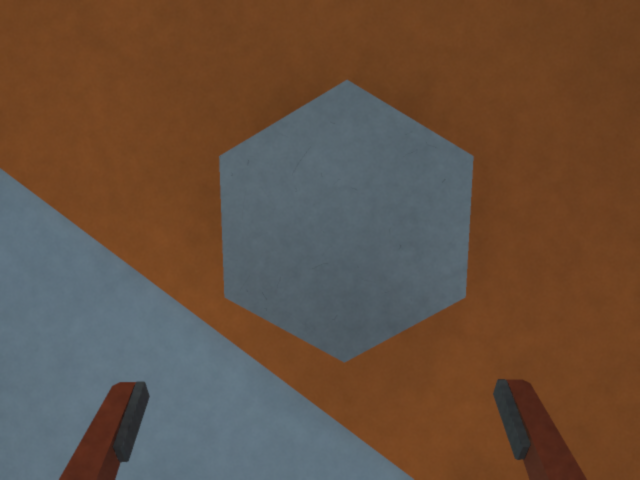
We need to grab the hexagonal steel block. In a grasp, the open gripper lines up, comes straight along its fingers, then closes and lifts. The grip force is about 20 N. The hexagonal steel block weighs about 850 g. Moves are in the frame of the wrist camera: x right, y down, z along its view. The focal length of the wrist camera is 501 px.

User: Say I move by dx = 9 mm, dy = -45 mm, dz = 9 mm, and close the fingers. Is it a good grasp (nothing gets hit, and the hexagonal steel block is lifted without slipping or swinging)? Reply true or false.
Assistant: true
